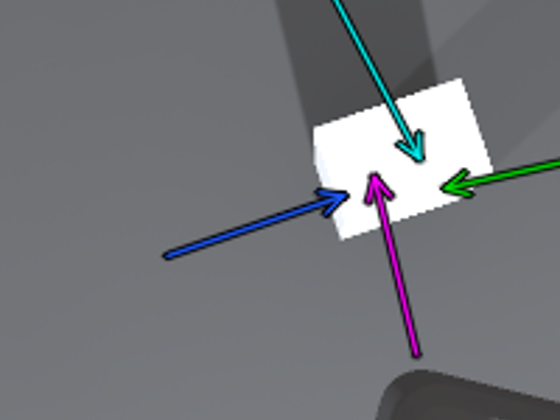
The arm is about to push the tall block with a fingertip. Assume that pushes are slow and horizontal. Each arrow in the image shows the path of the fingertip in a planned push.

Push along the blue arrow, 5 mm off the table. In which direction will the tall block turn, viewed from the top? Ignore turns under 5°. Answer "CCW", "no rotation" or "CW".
no rotation
